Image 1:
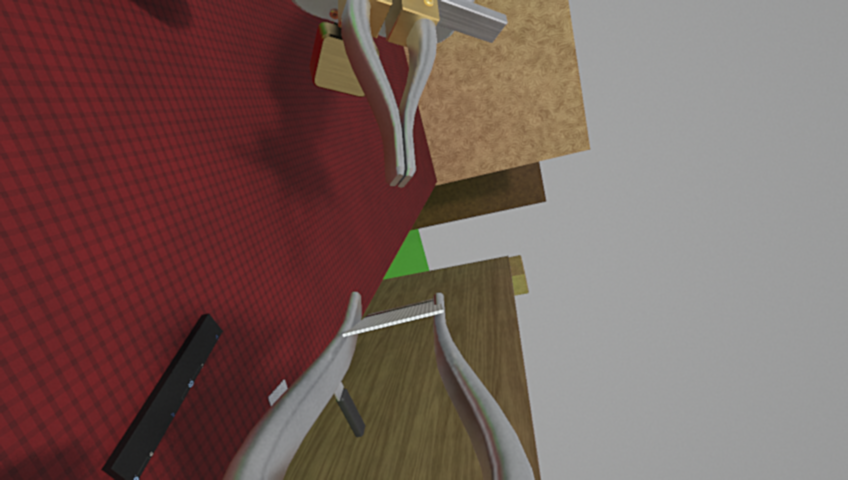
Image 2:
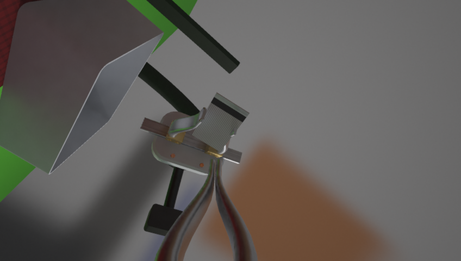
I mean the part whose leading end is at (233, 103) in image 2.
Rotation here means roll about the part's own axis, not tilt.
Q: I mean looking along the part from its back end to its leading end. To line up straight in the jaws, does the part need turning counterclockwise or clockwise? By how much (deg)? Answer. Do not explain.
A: 14 deg clockwise

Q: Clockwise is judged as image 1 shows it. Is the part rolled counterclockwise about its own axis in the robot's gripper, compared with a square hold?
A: Yes

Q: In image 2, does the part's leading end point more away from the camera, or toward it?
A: Toward

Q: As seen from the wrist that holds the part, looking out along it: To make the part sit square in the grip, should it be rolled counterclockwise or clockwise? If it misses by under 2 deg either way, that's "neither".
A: Clockwise
